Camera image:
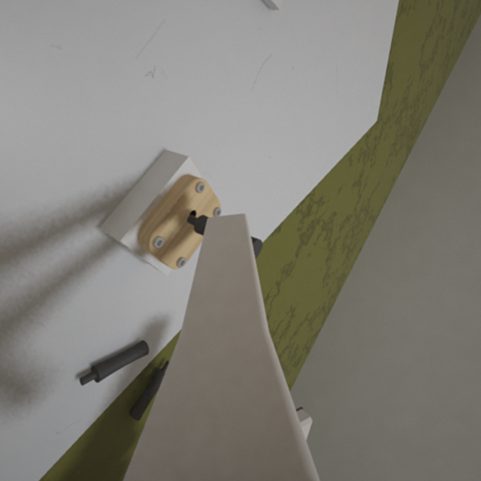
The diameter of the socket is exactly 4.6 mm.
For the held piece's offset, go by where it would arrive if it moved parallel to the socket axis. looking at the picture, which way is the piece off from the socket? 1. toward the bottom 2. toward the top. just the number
1

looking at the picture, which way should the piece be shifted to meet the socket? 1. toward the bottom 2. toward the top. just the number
2

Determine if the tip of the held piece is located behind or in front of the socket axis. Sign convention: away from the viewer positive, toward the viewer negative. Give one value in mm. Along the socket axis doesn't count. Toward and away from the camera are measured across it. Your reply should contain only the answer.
-3

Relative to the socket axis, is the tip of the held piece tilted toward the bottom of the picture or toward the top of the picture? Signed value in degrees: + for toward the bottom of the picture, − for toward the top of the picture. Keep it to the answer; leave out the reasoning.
0.0
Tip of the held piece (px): (189, 219)
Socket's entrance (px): (192, 214)
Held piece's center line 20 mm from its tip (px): (221, 233)
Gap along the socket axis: 2 mm
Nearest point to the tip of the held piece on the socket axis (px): (195, 215)
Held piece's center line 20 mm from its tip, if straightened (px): (221, 233)
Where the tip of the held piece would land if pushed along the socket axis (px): (187, 217)
